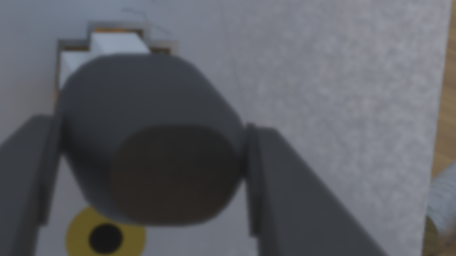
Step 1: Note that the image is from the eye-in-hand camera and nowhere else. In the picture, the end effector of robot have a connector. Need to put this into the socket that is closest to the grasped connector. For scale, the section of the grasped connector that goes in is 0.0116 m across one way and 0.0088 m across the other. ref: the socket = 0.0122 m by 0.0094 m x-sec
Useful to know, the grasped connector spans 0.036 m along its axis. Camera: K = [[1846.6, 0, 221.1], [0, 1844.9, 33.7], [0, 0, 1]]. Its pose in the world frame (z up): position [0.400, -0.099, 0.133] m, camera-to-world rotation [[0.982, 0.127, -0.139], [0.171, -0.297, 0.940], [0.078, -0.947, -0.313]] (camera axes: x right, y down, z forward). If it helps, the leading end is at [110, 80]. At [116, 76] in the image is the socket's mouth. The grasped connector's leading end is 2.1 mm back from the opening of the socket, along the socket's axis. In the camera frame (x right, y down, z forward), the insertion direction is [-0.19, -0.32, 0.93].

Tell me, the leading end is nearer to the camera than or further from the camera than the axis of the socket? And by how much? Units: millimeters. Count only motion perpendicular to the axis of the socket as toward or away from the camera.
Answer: 0.6 mm nearer
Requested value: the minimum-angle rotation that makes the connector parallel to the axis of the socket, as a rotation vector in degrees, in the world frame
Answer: [5, 2, -2]
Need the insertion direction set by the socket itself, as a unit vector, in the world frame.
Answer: [-0.35, 0.94, 0.00]
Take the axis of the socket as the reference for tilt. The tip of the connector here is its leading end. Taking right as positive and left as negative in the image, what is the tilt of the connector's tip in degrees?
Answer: -3.8°
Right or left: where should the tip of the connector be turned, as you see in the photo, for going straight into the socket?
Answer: right
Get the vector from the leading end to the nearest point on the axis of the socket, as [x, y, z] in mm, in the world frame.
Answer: [0.9, 0.3, -0.3]
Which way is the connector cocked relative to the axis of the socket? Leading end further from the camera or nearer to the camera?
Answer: Further
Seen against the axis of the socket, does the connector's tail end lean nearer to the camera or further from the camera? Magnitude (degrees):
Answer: 4.6° nearer
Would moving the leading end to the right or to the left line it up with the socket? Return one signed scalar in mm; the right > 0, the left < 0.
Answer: 0.7
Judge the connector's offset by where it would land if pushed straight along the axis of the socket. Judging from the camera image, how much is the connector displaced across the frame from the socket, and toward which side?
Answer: 0.7 mm toward the left
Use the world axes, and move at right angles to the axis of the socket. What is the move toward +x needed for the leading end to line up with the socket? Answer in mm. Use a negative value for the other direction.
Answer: 0.9
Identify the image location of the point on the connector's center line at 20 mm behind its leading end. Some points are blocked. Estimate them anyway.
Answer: [143, 128]
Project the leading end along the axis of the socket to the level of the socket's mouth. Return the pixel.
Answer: [108, 73]
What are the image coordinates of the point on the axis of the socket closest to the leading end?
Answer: [118, 82]
